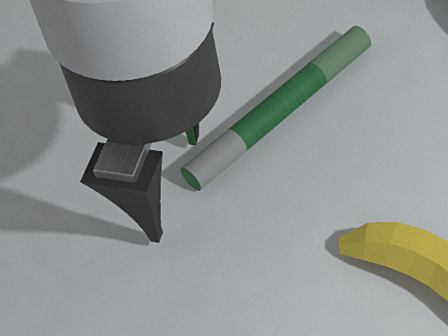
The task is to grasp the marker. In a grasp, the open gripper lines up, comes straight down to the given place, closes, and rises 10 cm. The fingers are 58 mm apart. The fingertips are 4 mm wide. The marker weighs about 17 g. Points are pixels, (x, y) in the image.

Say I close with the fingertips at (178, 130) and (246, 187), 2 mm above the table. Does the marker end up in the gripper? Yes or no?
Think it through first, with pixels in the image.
Way in: clear.
The fingers overlap it by 14 mm from their tips.
Width at the pads: 15 mm
Once gripped, the pads press on it head-on.
Weight: about 17 g
Center of mass: (281, 103), 51 mm horizontally from the middle of where it's gripped
The pads can hold that.
Answer: Yes
